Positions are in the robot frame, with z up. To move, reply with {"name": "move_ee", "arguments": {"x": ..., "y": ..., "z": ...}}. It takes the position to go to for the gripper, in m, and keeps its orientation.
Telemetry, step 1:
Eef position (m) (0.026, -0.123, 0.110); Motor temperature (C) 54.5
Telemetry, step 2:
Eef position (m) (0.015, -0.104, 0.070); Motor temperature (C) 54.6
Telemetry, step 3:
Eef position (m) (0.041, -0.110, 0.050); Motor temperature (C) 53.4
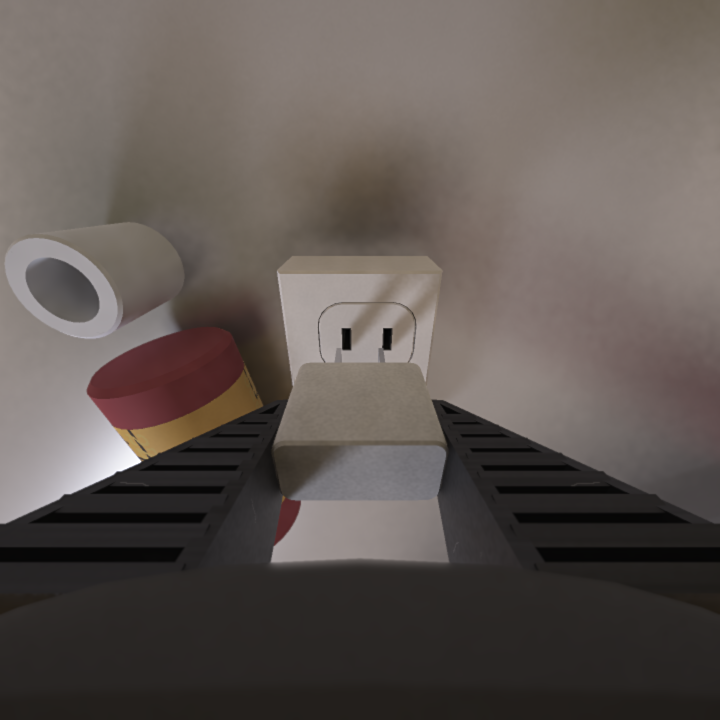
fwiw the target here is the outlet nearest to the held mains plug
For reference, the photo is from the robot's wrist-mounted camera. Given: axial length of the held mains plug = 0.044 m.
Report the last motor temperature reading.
53.4 C
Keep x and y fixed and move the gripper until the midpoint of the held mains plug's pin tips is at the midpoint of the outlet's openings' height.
{"name": "move_ee", "arguments": {"x": 0.041, "y": -0.110, "z": 0.047}}
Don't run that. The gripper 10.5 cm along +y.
{"name": "move_ee", "arguments": {"x": 0.041, "y": -0.005, "z": 0.050}}
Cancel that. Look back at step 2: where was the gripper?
(0.015, -0.104, 0.070)
